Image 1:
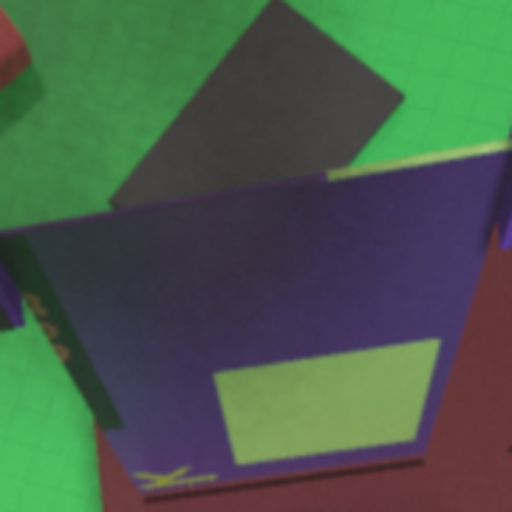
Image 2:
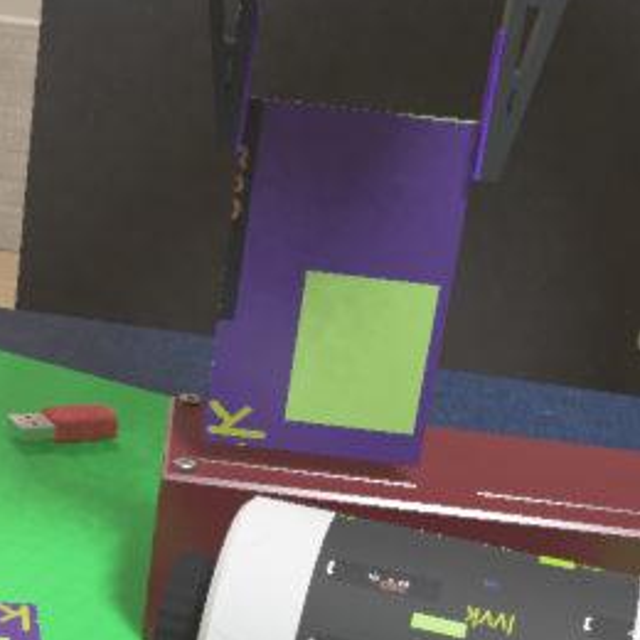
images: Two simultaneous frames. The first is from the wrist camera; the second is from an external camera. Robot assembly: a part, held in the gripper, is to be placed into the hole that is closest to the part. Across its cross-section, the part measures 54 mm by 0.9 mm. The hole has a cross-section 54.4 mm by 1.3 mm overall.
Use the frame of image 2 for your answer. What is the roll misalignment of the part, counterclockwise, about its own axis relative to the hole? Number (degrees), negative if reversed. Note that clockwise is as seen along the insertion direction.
0.0
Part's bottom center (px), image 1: (279, 471)
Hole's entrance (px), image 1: (281, 480)
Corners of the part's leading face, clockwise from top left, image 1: (146, 487), (417, 449), (417, 454), (146, 492)
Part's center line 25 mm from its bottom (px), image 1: (273, 421)
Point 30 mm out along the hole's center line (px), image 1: (274, 421)
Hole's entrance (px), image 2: (307, 473)
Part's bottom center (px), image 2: (309, 453)
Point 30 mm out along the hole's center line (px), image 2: (325, 360)
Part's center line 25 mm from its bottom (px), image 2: (324, 359)
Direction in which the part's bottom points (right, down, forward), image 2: [-0.09, 0.92, 0.39]
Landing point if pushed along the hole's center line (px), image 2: (306, 473)
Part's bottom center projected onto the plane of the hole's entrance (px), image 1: (280, 480)
